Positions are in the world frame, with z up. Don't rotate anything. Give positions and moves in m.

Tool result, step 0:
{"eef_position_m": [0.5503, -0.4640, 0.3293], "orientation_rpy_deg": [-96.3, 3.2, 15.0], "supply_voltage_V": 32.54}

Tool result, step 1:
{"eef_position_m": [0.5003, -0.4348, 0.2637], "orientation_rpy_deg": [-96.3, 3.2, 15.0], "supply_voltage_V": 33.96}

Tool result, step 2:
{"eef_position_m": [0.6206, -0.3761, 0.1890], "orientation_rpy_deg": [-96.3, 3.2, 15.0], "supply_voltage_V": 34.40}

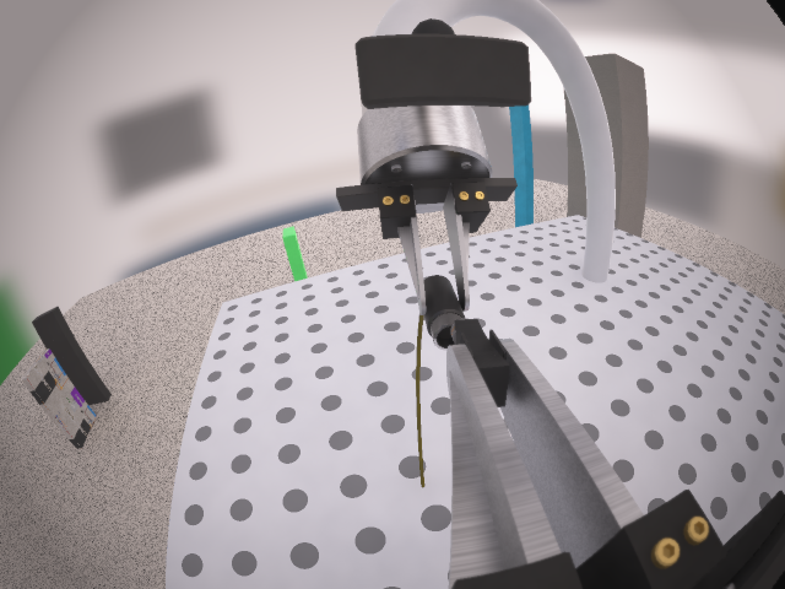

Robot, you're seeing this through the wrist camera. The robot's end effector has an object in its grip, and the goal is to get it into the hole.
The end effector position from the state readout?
[0.6206, -0.3761, 0.1890]
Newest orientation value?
[-96.3, 3.2, 15.0]
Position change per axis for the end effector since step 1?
[0.1203, 0.0587, -0.0747]
